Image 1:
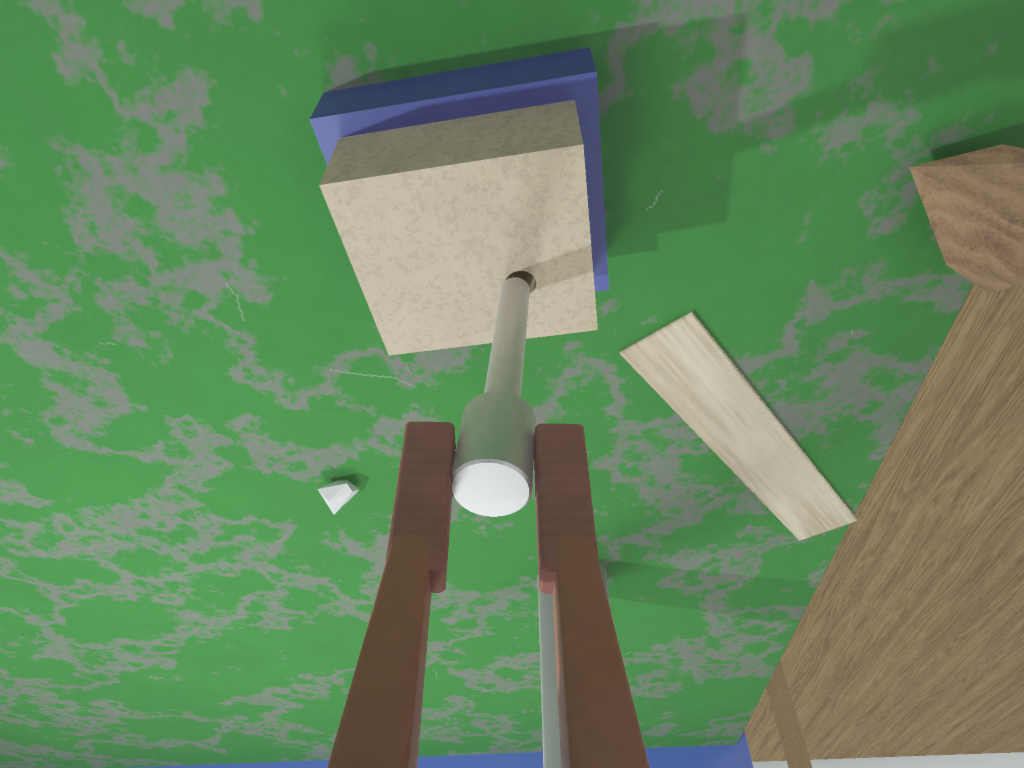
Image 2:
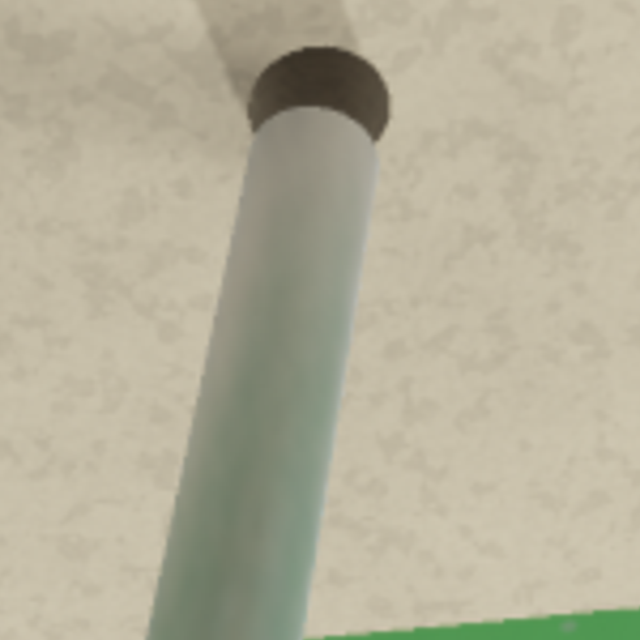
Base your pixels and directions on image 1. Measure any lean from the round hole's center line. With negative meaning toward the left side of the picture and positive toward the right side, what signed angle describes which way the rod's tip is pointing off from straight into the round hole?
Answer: +4°
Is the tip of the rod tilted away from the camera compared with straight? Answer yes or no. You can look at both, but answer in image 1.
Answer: yes
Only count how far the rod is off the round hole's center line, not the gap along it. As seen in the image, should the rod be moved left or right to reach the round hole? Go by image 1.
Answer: Right
